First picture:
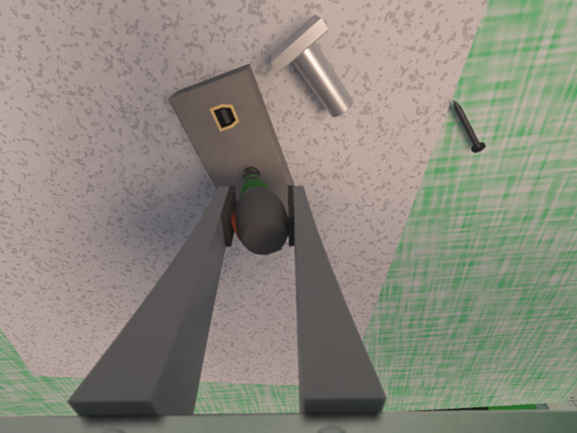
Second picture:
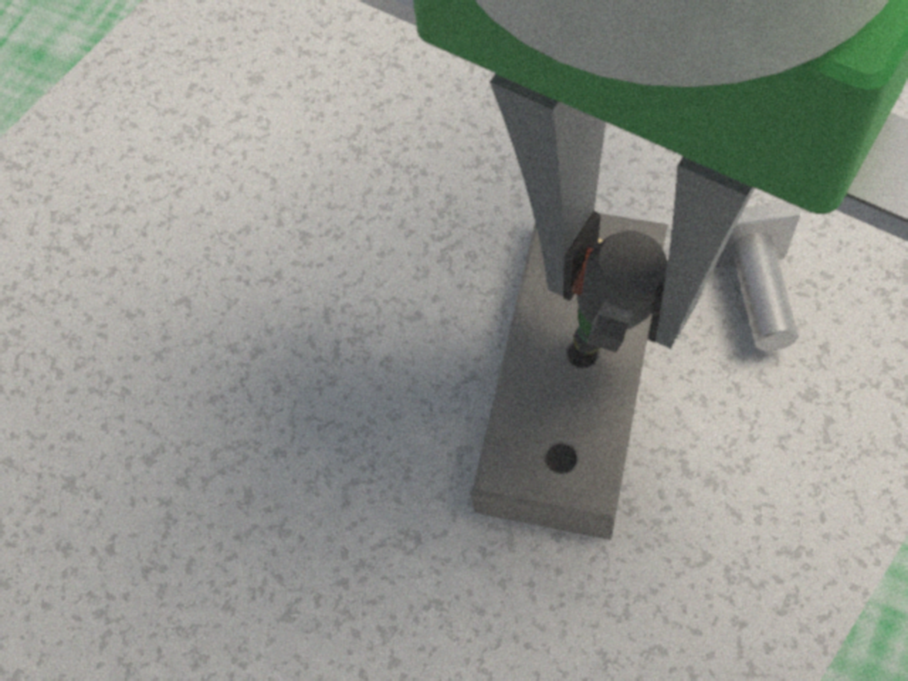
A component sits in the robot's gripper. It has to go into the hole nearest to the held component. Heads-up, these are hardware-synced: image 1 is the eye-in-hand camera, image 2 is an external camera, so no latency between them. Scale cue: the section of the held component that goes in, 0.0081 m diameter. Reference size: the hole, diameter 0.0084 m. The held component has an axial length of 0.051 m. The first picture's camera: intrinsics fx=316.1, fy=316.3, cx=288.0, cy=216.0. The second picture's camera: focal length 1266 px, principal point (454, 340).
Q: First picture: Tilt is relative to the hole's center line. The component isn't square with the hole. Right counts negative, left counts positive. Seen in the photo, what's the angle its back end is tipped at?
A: -11°

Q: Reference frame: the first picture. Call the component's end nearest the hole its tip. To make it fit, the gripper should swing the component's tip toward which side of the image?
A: Right

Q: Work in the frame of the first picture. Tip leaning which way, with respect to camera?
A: Away from the camera.

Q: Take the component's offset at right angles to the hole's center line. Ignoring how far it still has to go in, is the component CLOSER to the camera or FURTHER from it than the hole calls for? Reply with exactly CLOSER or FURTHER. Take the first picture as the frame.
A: CLOSER

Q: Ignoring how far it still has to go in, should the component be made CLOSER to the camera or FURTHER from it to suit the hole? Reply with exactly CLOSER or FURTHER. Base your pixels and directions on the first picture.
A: FURTHER

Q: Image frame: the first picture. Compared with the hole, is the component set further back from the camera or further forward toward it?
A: Further forward
